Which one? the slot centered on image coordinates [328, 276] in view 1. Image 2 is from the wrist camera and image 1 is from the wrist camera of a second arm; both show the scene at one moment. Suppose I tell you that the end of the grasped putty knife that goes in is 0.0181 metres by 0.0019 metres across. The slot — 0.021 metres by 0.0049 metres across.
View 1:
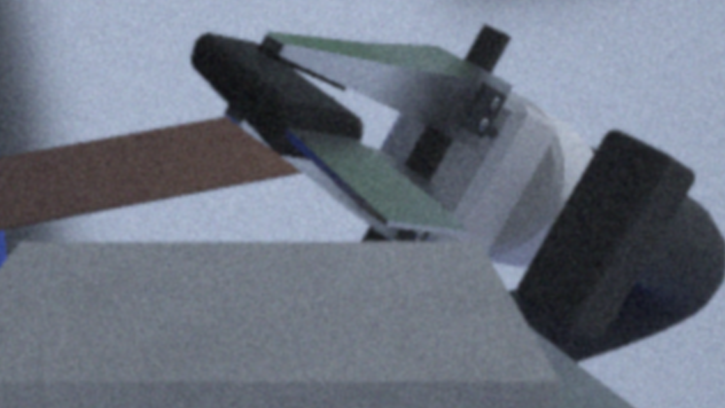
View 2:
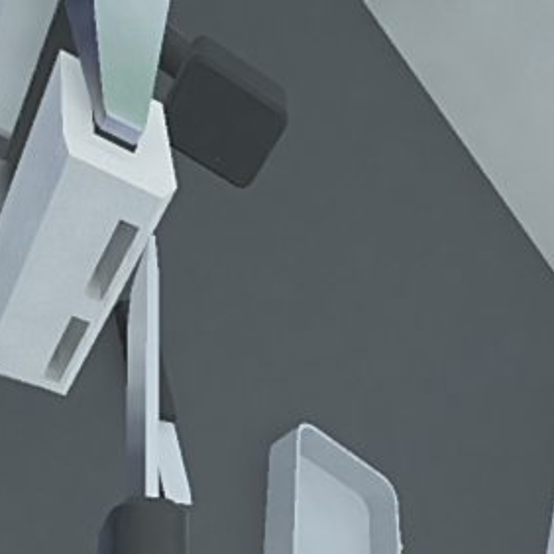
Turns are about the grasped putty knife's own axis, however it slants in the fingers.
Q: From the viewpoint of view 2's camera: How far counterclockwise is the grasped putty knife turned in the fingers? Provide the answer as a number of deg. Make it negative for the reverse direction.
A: -14

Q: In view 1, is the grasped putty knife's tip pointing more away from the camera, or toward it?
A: Toward

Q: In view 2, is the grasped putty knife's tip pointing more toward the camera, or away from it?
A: Away
